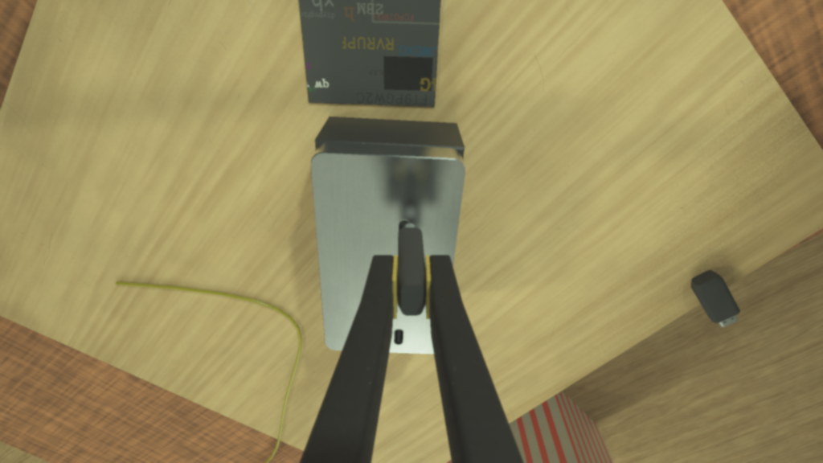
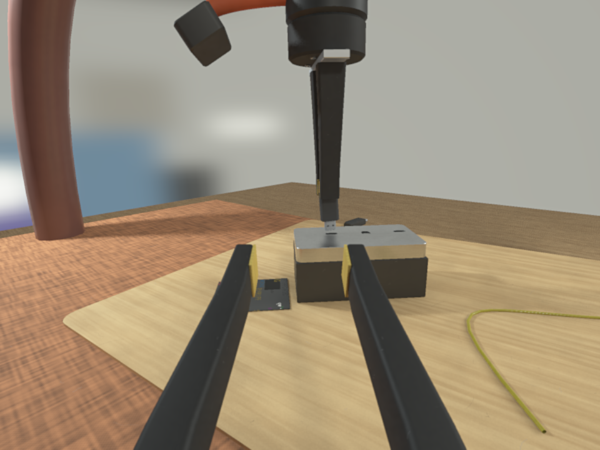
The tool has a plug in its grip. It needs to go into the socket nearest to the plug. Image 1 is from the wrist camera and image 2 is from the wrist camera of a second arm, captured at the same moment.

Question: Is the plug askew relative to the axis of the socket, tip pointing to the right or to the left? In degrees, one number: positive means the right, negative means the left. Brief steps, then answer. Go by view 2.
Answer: Tip at (330, 229)
20 mm back along its center line: (329, 210)
If it were straight, that would be at (330, 210)
The difference has a component of 1.2 px to the left
At about 1.0 px/mm, that's 1.2 / 1.0 = 1.2 mm
Its back end leans asin(1.2 / 20) = 3° that way, so its tip points to the right
=> 3

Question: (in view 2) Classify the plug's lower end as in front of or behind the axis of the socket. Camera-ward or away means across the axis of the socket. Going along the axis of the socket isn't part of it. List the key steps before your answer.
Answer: View 2: tip at (330, 229), socket at (331, 233)
View 1: tip at (409, 234), socket at (404, 231)
Let g be the gap along the axis, d the offset away from view 2's camera, and s the offset to the right in view 2
s ≈ -1.0 mm
In view 2 it looks 4.0 mm out along the axis: 0.96 g + 0.29 d = 4.0
In view 1 it looks 2.8 mm across the axis (right is positive): 0.99 d - 0.16 s = 2.8
Solving: g = 3.4 mm, d = 2.7 mm
=> Behind

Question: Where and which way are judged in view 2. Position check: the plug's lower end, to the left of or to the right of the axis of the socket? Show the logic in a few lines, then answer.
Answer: Tip at (330, 229), socket at (331, 233)
Gap along the axis ≈ 3.4 mm
Pushed straight in, it lands at (330, 232)
Its miss has a component of 1.0 px to the left
Scale that way ≈ 0.99 px/mm
Offset = 1.0 / 0.99 = 1.0 mm
=> Left

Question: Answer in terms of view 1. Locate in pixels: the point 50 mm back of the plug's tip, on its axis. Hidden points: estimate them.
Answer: (412, 299)

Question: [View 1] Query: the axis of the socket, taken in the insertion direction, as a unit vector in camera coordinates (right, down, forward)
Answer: [0.00, -0.52, 0.86]

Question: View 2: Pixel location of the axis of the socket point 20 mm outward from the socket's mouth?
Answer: (331, 214)

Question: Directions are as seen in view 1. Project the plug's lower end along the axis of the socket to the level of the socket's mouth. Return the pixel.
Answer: (409, 230)

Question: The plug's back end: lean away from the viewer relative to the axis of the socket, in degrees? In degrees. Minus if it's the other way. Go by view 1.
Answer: -3

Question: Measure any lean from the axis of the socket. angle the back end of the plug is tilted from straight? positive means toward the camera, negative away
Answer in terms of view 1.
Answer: +3°

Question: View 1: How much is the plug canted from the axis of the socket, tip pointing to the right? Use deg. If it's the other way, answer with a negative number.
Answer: -1
